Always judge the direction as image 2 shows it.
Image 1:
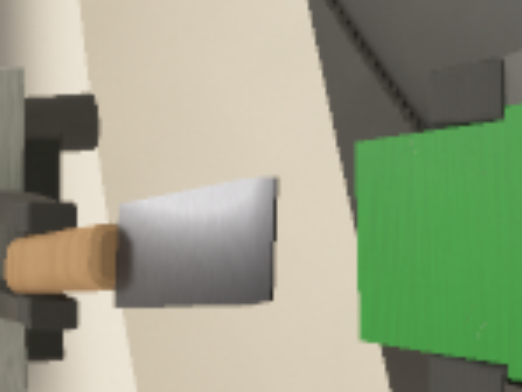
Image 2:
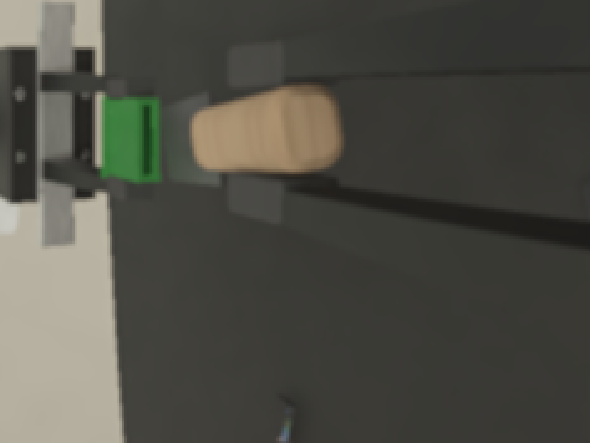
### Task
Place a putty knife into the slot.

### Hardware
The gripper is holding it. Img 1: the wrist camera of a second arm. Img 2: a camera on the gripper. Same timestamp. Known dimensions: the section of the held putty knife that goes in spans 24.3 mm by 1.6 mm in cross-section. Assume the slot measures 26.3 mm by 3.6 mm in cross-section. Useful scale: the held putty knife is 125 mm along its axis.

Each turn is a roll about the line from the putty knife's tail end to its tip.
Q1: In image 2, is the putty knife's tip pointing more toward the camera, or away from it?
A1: away
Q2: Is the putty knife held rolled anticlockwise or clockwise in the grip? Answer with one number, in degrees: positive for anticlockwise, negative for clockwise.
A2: 6.8
